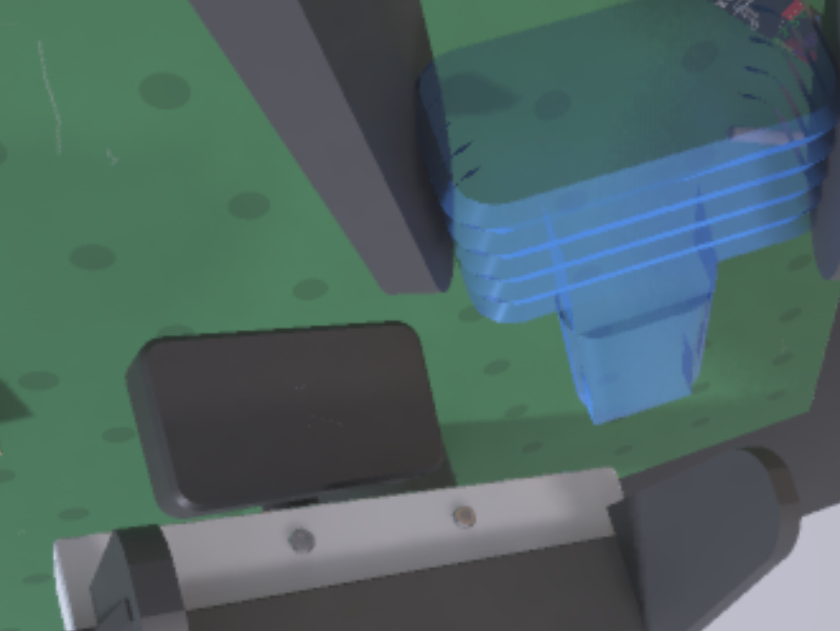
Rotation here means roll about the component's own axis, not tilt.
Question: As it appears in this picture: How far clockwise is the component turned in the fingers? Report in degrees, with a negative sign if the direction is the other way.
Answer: -17.3
